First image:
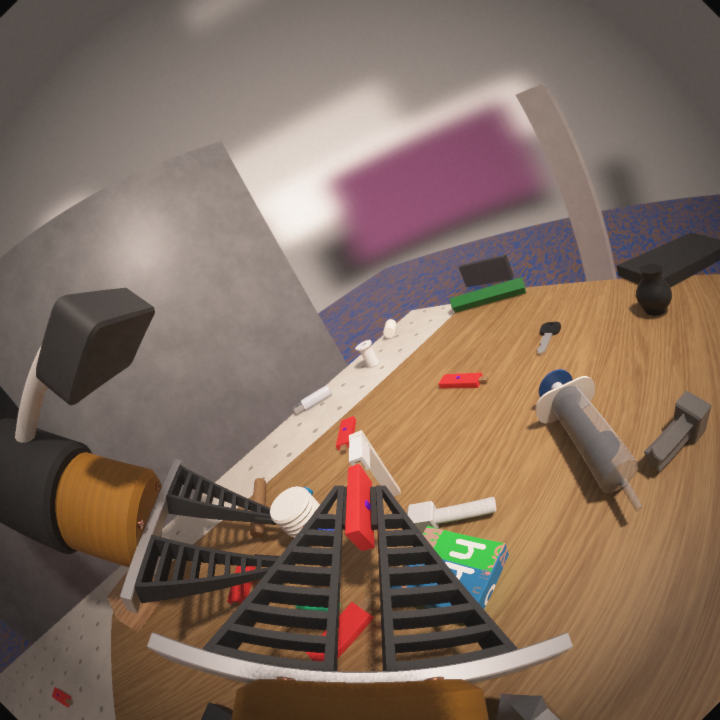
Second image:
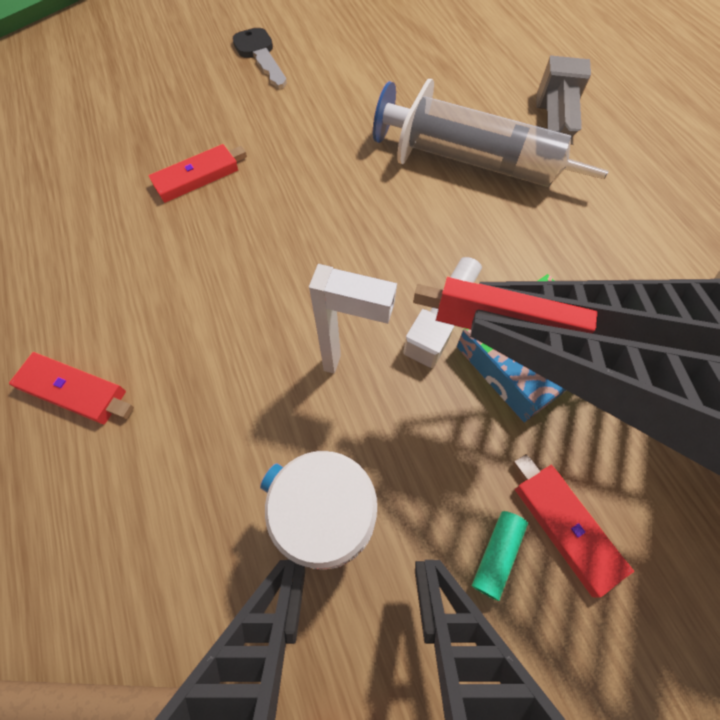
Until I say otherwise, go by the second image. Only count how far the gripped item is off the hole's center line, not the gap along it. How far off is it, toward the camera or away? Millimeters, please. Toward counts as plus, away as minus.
+2.0 mm

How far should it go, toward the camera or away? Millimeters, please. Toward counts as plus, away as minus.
-2.0 mm

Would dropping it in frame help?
Yes

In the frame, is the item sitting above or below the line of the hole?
Above
